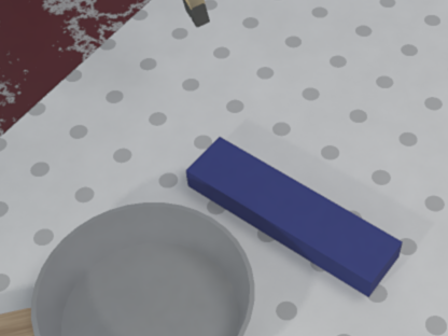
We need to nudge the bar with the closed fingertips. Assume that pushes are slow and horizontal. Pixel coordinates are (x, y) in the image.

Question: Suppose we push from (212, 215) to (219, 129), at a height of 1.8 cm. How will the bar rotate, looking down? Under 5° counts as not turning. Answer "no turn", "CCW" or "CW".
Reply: CW
